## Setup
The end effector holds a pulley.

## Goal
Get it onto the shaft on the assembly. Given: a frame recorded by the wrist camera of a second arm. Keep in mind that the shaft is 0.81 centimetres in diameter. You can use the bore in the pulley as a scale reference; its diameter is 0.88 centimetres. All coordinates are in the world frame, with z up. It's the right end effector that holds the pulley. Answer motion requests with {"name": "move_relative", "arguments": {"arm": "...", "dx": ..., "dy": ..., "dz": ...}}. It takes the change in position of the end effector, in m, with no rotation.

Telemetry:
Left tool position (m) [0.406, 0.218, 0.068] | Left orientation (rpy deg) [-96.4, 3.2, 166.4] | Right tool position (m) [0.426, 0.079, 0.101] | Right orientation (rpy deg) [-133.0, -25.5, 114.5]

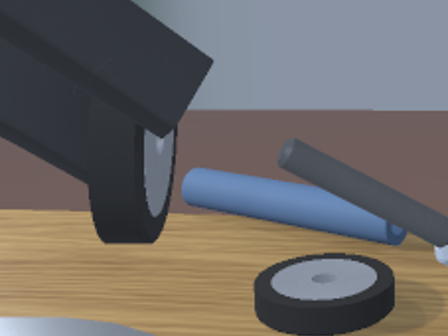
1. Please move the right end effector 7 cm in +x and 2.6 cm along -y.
{"name": "move_relative", "arguments": {"arm": "right", "dx": 0.070, "dy": -0.026, "dz": 0.000}}
